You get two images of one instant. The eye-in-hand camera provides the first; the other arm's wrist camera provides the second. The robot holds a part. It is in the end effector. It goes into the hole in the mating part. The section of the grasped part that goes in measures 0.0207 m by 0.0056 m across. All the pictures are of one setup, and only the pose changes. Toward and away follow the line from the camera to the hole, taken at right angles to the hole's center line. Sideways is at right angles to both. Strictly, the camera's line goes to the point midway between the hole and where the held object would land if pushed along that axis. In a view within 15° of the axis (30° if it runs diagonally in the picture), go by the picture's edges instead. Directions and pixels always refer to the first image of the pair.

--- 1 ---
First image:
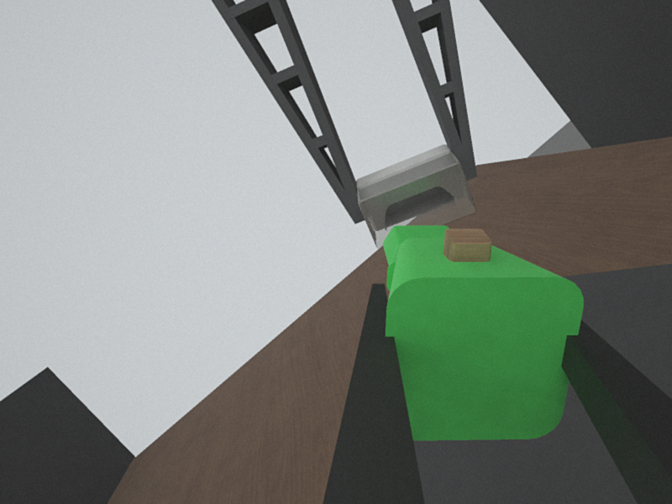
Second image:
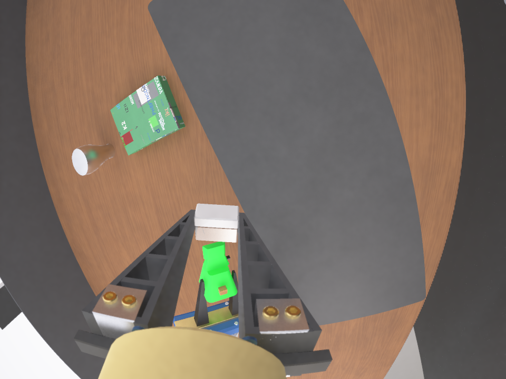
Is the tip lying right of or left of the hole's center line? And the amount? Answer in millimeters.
left, 2.1 mm

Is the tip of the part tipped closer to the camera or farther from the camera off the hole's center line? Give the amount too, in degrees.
farther, 1°

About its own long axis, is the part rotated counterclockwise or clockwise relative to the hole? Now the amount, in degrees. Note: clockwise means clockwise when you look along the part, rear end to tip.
clockwise, 23°

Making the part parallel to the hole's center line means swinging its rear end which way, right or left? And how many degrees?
left, 2°
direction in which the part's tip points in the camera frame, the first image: [-0.03, -0.38, 0.92]

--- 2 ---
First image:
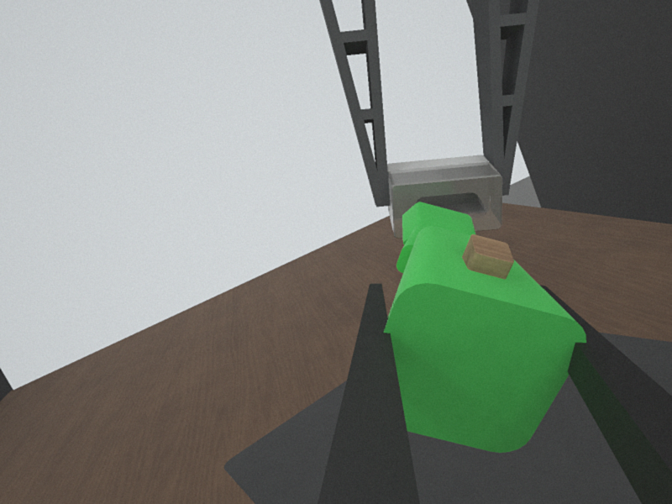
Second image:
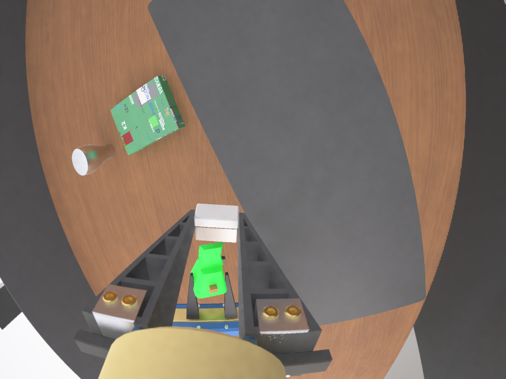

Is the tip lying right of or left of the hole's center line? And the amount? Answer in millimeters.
left, 2.7 mm

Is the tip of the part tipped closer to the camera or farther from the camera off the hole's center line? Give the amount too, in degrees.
closer, 3°

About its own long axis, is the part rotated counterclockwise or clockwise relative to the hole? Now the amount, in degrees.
clockwise, 20°

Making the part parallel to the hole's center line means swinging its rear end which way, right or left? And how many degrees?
right, 7°
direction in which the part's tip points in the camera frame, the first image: [0.08, -0.49, 0.87]

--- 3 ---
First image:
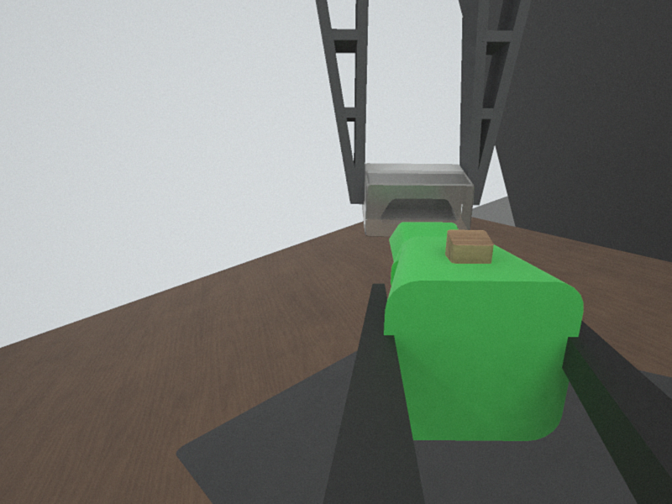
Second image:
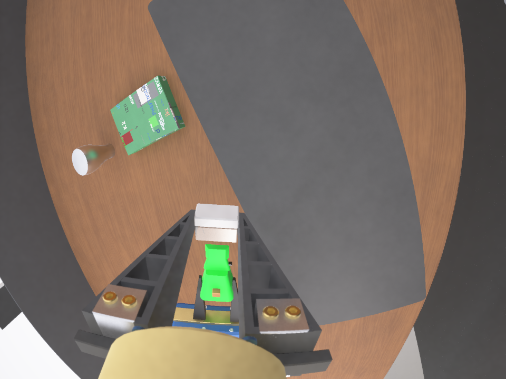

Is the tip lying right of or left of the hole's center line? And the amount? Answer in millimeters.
0.0 mm

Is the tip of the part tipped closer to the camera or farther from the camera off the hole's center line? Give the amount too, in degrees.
0°

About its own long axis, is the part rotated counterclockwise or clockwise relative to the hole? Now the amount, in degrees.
0°

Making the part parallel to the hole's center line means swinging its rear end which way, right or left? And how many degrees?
0°
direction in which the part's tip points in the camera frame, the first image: [0.00, -0.40, 0.91]

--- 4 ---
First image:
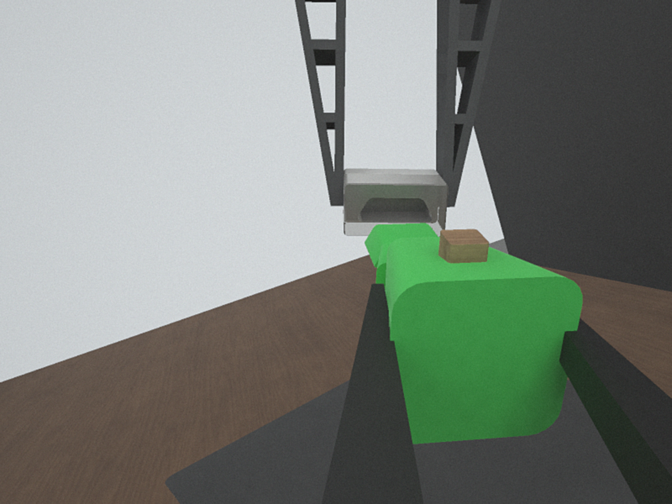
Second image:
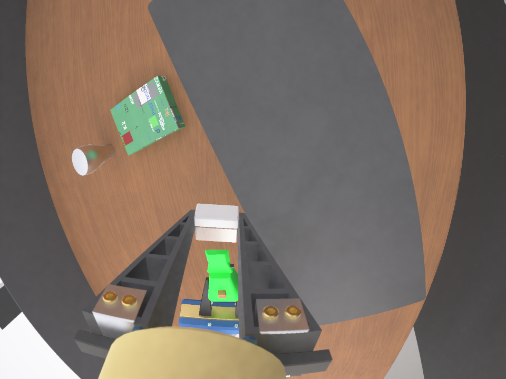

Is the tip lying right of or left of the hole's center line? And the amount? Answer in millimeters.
left, 0.6 mm

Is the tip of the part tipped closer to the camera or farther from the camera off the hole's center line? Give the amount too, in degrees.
closer, 6°

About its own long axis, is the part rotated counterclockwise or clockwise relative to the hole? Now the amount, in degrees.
0°

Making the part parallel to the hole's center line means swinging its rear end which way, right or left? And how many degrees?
left, 5°
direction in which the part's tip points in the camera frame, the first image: [-0.12, -0.39, 0.91]

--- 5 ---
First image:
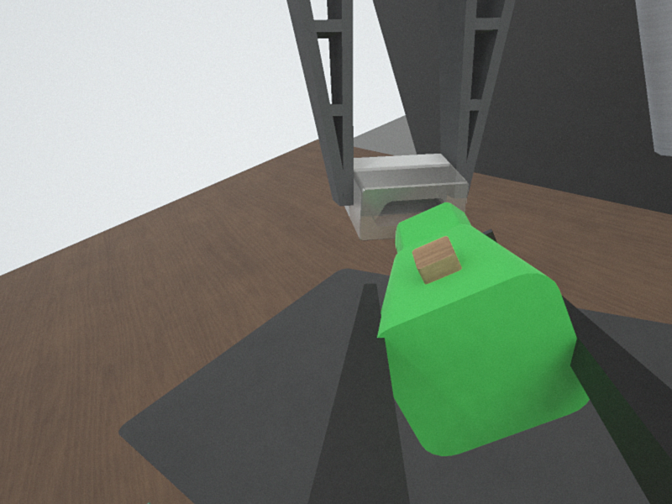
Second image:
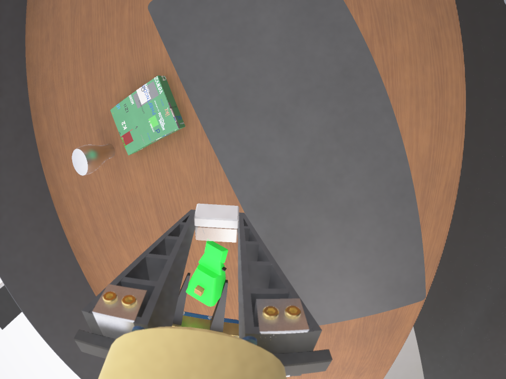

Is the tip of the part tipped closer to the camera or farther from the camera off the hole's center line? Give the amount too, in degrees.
farther, 8°

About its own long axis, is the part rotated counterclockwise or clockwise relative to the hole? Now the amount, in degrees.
counterclockwise, 27°

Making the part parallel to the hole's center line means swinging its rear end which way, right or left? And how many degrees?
right, 6°
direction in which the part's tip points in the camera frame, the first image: [-0.03, -0.47, 0.88]

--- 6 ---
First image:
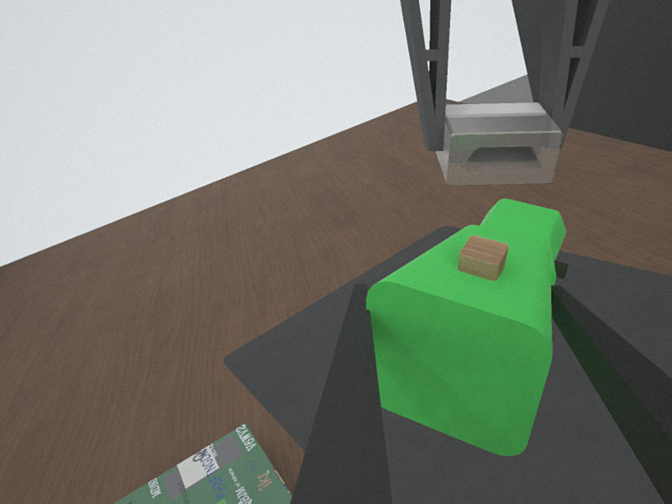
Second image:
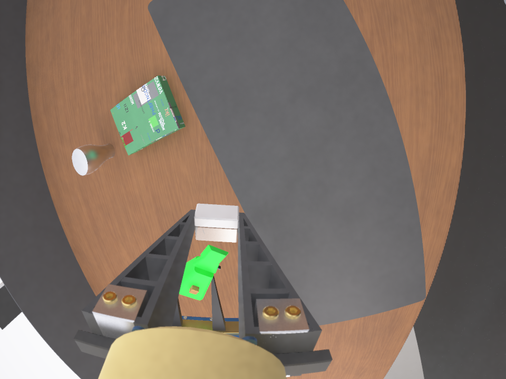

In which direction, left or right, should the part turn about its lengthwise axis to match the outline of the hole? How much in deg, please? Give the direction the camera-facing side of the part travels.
left, 1°

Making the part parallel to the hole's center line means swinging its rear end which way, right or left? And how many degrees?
right, 24°
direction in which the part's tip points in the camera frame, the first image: [0.47, -0.51, 0.72]
